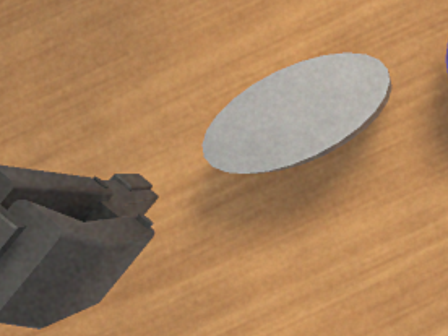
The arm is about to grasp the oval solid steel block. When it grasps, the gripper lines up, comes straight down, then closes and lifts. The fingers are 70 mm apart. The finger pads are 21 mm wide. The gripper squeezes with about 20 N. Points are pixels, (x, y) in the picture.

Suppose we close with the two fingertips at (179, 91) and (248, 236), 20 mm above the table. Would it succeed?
No
